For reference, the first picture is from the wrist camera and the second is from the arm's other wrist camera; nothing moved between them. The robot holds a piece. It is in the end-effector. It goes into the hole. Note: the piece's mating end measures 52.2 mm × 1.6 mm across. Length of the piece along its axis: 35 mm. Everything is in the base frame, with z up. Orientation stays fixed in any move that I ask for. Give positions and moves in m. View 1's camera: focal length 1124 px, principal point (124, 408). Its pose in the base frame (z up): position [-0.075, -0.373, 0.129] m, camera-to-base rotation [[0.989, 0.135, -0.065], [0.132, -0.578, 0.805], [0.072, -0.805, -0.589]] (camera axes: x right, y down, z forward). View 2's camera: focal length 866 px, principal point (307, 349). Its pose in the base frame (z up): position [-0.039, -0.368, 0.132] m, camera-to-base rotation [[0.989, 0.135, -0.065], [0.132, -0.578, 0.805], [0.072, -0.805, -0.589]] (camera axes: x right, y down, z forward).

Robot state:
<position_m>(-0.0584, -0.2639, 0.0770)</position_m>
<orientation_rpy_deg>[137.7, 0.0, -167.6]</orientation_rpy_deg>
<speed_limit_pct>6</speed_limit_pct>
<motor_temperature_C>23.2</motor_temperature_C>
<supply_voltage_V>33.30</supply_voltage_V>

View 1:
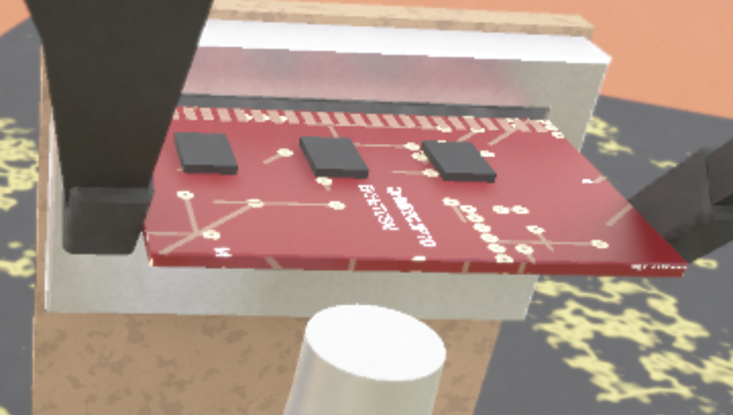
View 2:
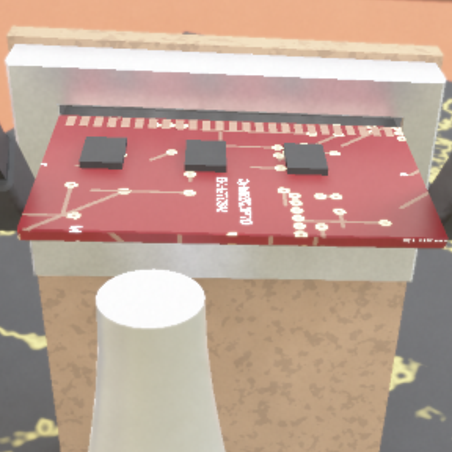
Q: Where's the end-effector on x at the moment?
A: -0.0584 m

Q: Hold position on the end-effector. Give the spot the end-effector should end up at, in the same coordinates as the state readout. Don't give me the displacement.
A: (-0.0584, -0.2639, 0.0770)
